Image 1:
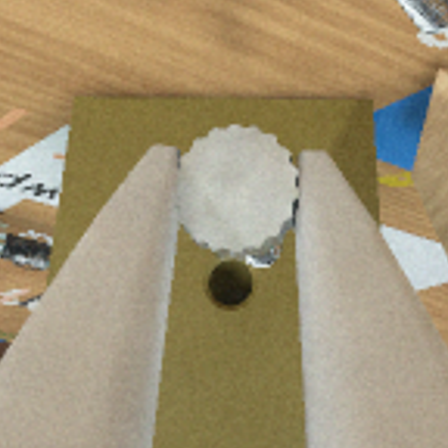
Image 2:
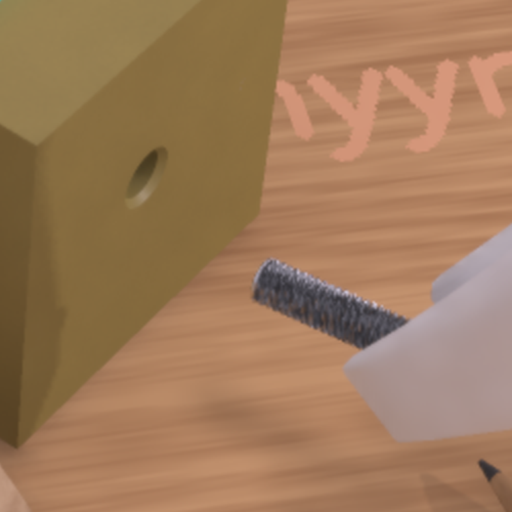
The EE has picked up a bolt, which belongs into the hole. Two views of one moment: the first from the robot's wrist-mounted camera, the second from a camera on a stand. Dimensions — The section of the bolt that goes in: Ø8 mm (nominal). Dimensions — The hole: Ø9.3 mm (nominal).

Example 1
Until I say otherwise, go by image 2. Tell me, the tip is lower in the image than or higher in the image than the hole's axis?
lower
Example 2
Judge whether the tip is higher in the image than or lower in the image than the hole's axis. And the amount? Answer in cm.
0.46 cm lower
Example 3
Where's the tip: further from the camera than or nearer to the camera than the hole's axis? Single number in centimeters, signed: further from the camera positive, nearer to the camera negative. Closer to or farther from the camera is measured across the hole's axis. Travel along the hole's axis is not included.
-0.55
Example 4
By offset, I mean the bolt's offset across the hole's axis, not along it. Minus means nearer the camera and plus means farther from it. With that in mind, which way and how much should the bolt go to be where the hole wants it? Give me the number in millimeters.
+5.5 mm
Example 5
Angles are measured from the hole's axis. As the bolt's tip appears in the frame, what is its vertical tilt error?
Tip tilted down
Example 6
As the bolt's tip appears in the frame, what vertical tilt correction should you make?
Tip tilted up
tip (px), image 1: (261, 245)
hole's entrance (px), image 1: (230, 280)
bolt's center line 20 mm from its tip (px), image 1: (248, 216)
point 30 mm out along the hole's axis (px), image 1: (222, 233)
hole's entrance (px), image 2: (146, 177)
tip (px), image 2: (262, 279)
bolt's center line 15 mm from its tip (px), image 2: (343, 315)
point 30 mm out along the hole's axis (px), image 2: (294, 265)
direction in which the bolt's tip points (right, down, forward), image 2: [-0.86, -0.36, 0.36]
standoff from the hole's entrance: 2.83 cm
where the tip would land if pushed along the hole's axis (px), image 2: (121, 195)
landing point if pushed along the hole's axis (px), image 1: (264, 289)
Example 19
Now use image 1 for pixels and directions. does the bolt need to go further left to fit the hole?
yes
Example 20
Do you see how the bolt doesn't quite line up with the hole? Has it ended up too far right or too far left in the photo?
It's ended up too far right.
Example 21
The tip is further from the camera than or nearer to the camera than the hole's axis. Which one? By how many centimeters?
0.25 cm nearer
